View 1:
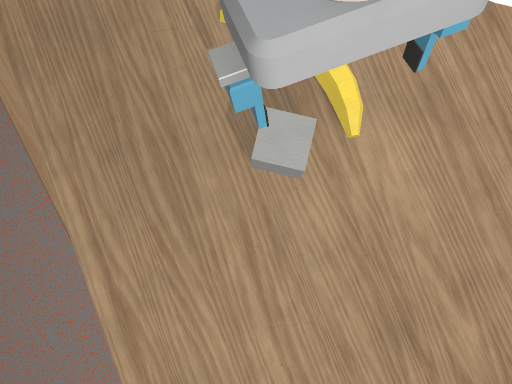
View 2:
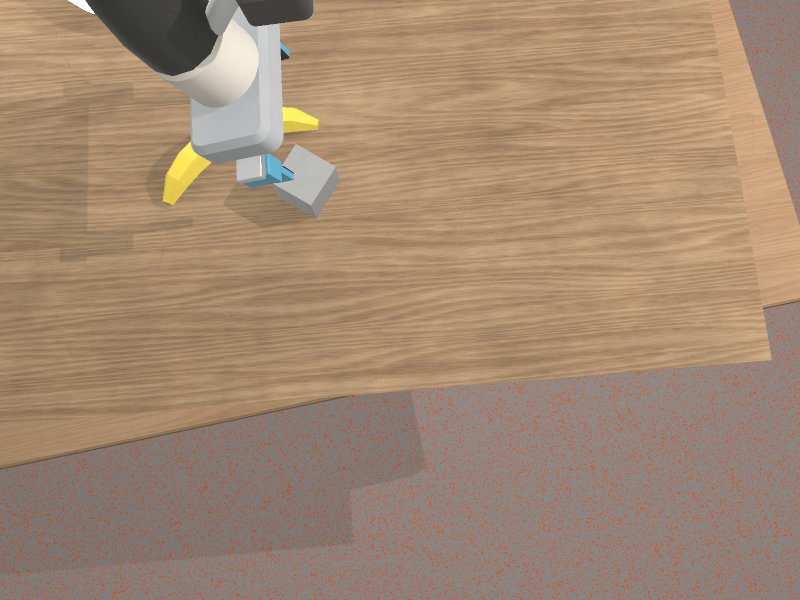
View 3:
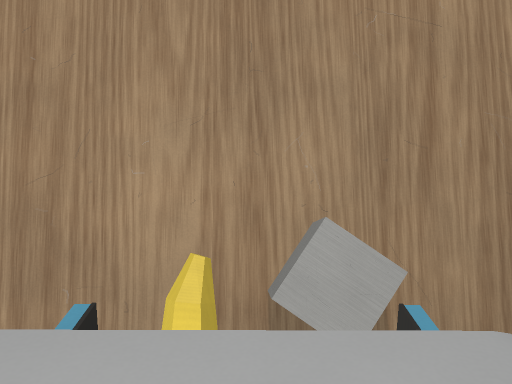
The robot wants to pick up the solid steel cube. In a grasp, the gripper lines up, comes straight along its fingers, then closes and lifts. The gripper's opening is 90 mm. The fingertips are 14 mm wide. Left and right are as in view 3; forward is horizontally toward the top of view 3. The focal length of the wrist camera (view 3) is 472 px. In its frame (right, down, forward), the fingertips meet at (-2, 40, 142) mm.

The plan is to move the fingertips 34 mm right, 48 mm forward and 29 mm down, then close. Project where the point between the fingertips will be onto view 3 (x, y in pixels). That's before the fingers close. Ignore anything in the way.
(337, 181)

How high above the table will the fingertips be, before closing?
39 mm

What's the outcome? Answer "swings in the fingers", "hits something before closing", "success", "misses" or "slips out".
misses

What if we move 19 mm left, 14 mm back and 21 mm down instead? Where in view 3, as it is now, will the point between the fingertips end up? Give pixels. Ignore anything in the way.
(192, 355)

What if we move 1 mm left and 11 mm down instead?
(246, 318)

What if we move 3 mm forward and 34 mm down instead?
(248, 301)

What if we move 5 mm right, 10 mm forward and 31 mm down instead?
(262, 282)

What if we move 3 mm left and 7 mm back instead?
(239, 347)

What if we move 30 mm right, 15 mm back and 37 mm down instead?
(328, 349)

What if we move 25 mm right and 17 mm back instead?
(331, 381)
